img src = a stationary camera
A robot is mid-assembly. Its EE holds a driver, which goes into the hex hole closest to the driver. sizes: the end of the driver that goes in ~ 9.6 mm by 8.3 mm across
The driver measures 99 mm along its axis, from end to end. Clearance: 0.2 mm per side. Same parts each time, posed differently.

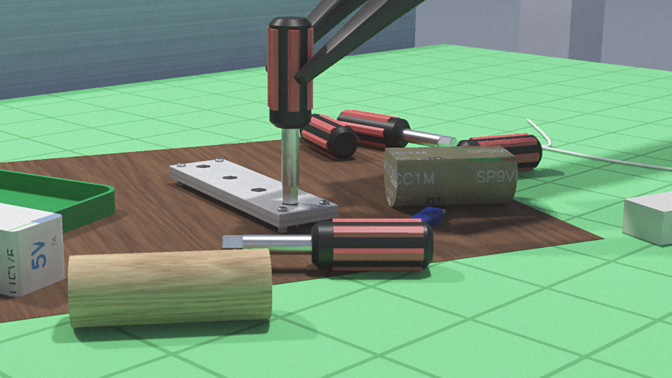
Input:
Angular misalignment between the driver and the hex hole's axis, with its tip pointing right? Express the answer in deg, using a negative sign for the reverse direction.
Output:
0
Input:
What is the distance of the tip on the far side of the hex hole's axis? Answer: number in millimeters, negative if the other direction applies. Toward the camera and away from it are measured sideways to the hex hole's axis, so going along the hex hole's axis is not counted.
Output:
0.0
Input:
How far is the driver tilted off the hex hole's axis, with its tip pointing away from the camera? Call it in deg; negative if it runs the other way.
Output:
0
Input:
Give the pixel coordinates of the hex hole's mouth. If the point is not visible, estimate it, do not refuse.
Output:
[290, 203]
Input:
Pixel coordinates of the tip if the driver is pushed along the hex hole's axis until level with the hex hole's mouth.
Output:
[290, 203]
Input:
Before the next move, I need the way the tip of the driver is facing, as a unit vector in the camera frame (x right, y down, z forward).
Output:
[-0.01, 0.97, 0.25]

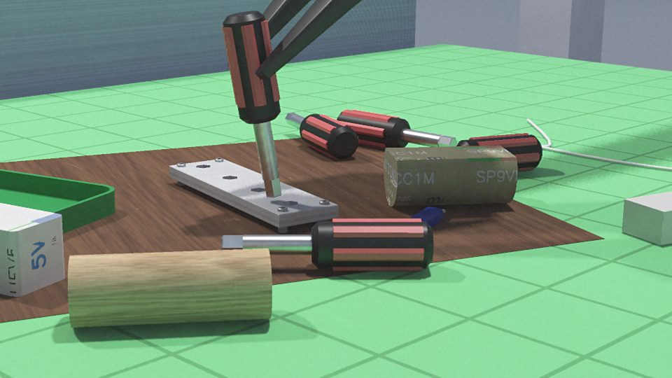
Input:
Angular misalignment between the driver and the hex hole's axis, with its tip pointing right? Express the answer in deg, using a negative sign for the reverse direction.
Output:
9
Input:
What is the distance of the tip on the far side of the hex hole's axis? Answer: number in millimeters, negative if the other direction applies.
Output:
3.5
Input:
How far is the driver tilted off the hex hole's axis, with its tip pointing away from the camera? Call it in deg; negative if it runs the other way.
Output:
1
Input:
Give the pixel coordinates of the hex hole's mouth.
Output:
[290, 203]
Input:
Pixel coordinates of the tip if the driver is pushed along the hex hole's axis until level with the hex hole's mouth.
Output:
[274, 201]
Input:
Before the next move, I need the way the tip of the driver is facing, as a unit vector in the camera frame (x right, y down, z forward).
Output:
[0.15, 0.95, 0.27]
